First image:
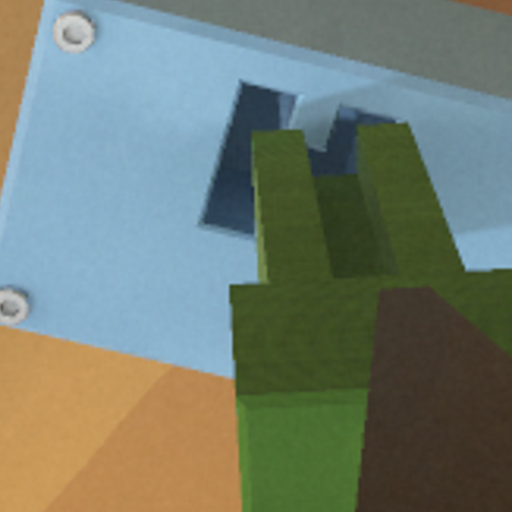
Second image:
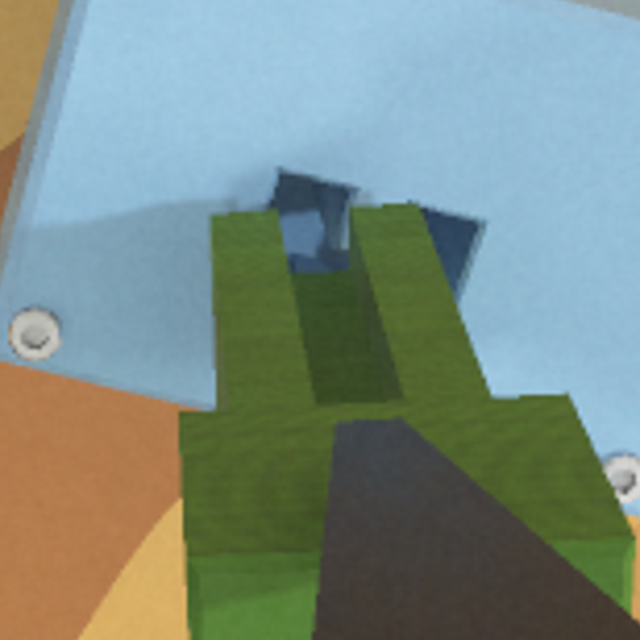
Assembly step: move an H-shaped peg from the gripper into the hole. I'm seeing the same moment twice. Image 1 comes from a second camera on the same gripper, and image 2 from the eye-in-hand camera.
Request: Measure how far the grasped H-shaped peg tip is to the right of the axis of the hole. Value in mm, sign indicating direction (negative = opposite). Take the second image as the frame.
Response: -4.3
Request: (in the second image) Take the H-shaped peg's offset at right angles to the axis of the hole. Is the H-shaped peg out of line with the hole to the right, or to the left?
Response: left
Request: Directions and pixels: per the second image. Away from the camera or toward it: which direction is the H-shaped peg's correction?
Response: Away from the camera.
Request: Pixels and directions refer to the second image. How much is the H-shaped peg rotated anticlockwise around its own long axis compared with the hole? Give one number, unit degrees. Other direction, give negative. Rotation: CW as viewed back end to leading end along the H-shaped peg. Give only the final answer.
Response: +18
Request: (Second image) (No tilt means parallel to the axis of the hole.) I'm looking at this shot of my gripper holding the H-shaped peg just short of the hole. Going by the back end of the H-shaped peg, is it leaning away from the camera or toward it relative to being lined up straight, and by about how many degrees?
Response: Away from the camera, 2°
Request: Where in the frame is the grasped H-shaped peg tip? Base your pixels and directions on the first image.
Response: (331, 200)
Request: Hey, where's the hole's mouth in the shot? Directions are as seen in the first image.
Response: (297, 174)
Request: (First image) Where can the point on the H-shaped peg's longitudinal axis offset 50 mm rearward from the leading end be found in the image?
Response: (365, 351)
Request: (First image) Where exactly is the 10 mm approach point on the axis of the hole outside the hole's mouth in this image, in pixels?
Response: (300, 200)
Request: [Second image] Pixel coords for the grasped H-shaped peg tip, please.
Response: (314, 304)
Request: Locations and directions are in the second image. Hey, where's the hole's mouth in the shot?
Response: (349, 294)
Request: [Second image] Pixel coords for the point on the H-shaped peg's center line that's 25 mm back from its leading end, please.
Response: (333, 393)
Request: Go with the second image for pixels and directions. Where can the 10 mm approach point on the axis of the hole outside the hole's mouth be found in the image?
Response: (359, 323)
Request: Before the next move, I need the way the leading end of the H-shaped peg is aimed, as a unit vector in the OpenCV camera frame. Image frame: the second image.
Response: [0.04, -0.42, 0.91]
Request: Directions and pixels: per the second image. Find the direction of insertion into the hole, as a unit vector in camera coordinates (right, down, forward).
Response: [0.03, -0.39, 0.92]
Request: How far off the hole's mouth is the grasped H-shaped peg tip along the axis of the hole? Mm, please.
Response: 7.1 mm
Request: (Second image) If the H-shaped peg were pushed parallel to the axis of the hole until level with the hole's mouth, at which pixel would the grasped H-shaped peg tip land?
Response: (309, 284)
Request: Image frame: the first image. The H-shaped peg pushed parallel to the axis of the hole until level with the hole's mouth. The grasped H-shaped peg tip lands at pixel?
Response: (328, 181)
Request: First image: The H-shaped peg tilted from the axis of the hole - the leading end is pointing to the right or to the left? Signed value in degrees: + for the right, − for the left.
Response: -1
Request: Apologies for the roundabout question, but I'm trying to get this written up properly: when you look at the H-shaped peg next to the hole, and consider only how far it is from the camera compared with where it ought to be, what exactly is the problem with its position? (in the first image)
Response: It's too far from the camera
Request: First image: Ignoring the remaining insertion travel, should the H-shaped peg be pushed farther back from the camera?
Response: No.
